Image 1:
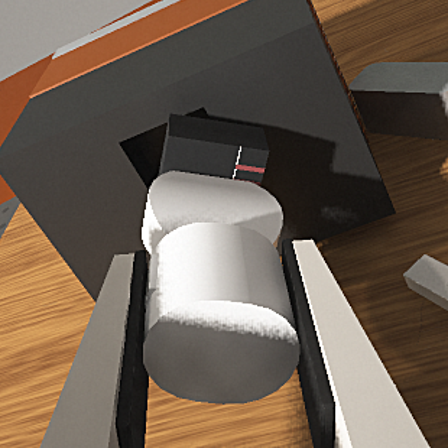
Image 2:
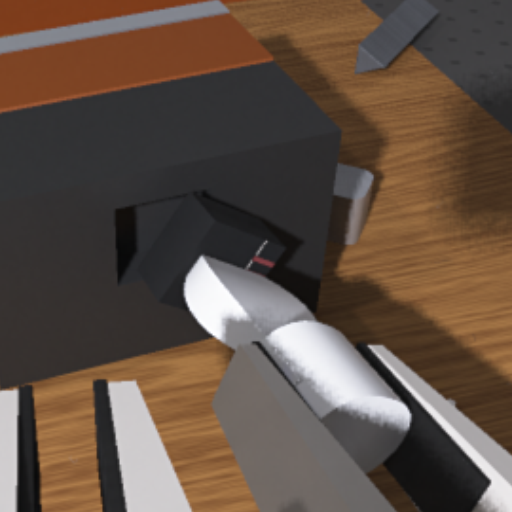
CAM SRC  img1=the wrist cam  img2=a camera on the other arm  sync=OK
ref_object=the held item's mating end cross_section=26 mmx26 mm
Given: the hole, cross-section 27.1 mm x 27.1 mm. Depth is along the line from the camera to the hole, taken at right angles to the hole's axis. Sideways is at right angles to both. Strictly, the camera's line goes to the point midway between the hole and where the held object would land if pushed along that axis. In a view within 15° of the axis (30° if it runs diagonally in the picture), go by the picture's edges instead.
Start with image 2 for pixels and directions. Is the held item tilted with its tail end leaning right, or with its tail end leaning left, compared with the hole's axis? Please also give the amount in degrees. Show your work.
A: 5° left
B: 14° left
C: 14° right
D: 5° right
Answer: Tip at [197, 241]
50 mm back along its center line: [296, 366]
If it were straight, that would be at [279, 376]
The difference has a component of 19.4 px right
At about 4.46 px/mm, that's 19.4 / 4.46 = 4.3 mm
Its tail end leans asin(4.3 / 50) = 5° that way, so its tip points left
=> D
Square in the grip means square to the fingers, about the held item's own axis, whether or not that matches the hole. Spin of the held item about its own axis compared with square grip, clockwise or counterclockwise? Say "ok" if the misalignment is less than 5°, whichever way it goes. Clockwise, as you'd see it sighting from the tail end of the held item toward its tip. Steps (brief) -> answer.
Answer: Across its tip, its midline runs from [172, 277] to [222, 205]
Square in the fingers, that would run from [181, 278] to [213, 203]
So it's rolled about 14° clockwise
=> Clockwise
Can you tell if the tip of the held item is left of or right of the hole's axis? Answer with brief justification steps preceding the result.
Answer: Tip at [197, 241], hole at [163, 238]
Gap along the axis ≈ 3.9 mm
Pushed straight in, it lands at [191, 233]
Its miss has a component of 27.0 px right
Scale that way ≈ 3.67 px/mm
Offset = 27.0 / 3.67 = 7.4 mm
=> Right
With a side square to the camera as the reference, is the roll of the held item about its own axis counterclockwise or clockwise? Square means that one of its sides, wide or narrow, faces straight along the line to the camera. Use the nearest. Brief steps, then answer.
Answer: Across its tip, its midline runs from [172, 277] to [222, 205]
Square to the camera, that would run from [161, 269] to [233, 213]
So it's rolled about 24° counterclockwise
=> Counterclockwise
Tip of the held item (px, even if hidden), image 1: [207, 160]
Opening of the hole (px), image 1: [182, 162]
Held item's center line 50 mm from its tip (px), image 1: [216, 273]
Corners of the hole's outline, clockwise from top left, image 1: [118, 142], [203, 106], [244, 181], [162, 212]
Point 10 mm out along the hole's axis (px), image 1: [180, 181]
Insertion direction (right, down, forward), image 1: [0.00, -0.45, 0.89]
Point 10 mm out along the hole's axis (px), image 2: [176, 261]
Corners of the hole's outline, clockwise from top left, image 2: [114, 209], [211, 188], [208, 265], [117, 286]
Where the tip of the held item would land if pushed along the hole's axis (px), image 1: [208, 152]
